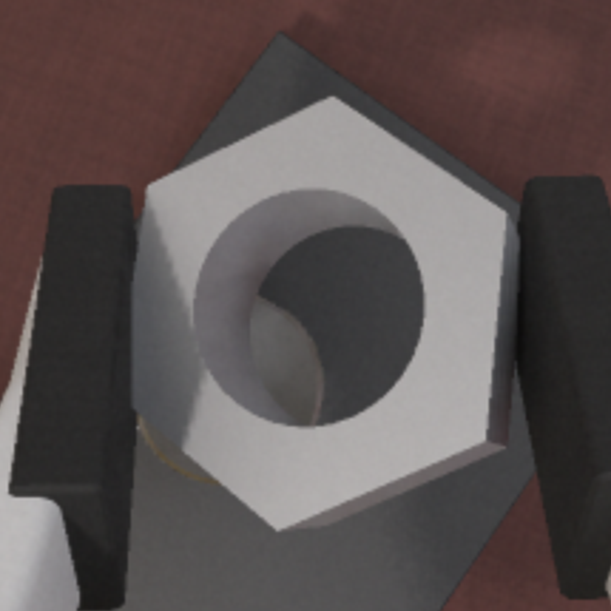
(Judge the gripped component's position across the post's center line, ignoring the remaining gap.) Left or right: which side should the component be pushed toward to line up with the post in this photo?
left

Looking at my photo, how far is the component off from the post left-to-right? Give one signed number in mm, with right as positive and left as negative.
+14.4 mm

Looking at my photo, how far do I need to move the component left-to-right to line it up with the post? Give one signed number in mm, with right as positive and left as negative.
-14.4 mm

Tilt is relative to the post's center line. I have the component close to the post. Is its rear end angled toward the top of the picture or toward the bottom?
Top

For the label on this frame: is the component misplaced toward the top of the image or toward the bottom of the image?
Top

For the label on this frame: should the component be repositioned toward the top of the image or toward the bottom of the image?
Bottom

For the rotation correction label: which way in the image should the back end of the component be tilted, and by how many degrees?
Right, 16°
